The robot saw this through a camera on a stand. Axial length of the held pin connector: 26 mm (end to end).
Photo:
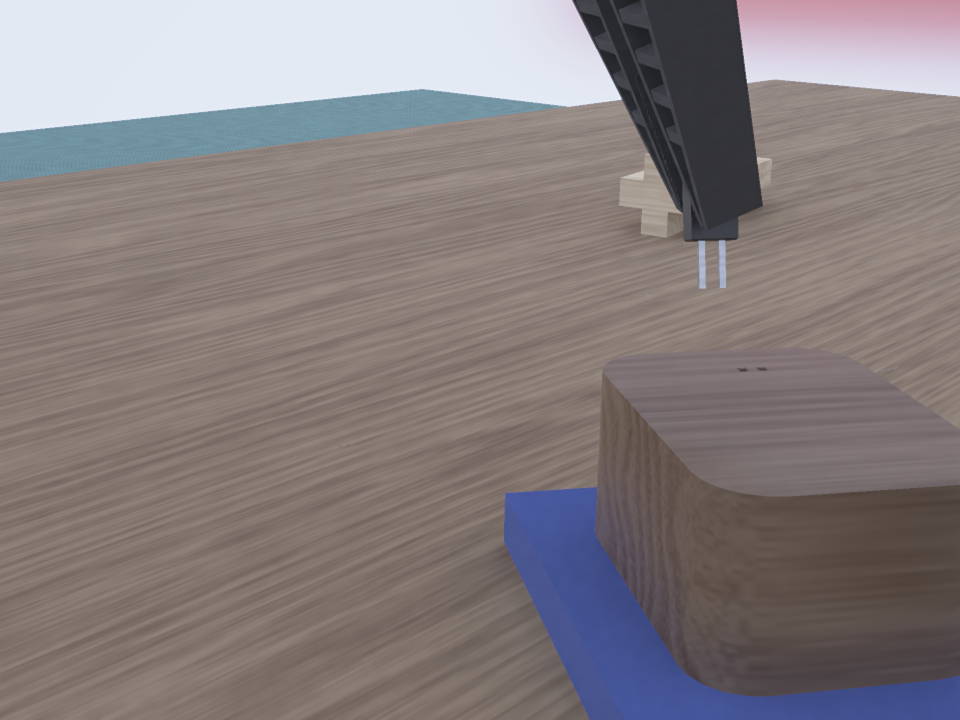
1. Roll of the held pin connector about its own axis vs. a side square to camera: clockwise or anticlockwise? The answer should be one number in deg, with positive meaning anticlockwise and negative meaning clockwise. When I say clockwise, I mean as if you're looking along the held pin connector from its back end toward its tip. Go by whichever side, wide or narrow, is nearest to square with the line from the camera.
+18
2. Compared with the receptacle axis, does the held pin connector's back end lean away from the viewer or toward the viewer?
away
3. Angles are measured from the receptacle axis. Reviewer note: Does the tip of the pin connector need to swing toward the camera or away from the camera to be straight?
The tip needs to swing 15° away from the camera.
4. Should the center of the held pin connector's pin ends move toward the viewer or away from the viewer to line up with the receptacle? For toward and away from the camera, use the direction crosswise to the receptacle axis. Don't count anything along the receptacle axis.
away
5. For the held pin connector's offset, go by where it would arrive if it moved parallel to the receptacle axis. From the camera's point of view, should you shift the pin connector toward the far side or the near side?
The far side
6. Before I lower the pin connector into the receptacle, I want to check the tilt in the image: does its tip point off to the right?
Yes
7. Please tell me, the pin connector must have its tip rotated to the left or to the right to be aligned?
To the left.
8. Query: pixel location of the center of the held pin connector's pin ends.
(711, 288)
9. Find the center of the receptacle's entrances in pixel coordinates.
(753, 369)
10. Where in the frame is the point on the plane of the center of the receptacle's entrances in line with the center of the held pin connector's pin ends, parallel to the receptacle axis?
(705, 378)
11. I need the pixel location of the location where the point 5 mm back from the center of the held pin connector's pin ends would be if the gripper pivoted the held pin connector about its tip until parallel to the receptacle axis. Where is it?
(714, 258)
